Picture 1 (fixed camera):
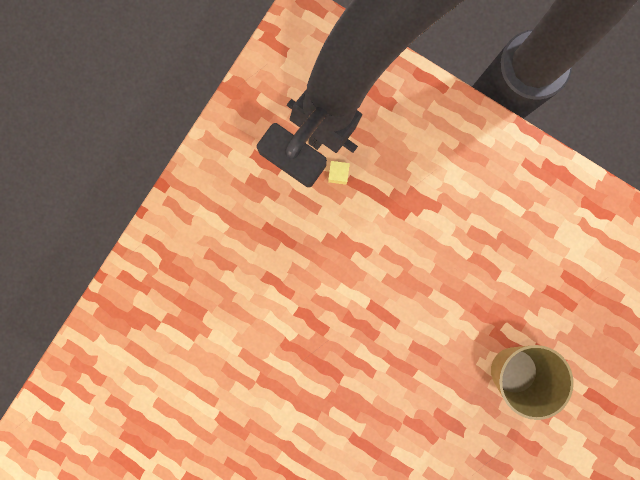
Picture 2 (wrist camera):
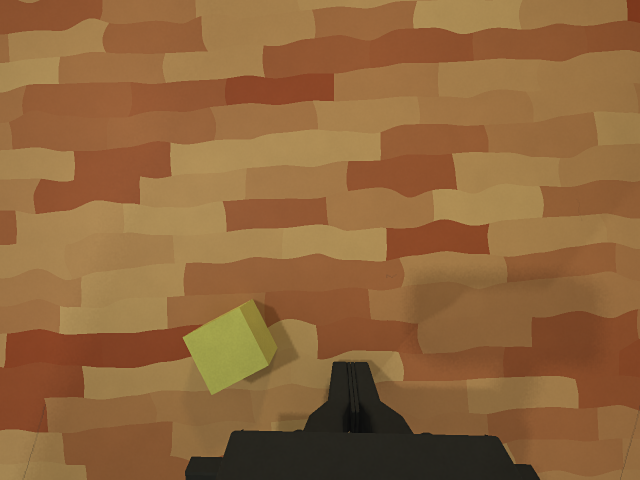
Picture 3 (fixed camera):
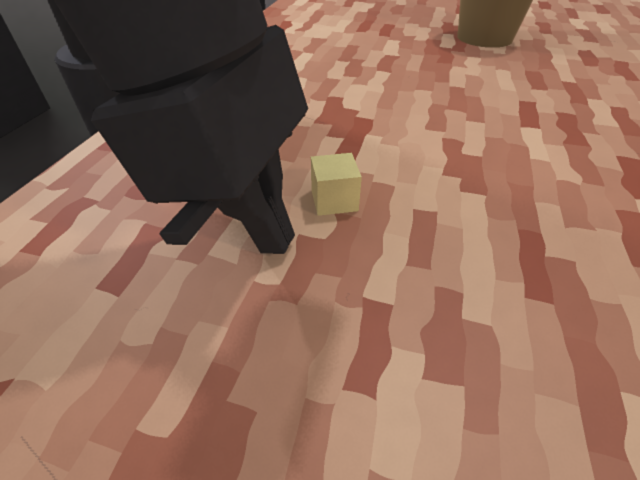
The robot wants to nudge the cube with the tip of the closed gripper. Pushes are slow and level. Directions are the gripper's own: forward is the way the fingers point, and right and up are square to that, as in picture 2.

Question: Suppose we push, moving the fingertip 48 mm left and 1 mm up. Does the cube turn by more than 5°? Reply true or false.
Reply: true

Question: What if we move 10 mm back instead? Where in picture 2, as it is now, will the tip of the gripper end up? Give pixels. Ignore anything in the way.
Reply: [351, 393]
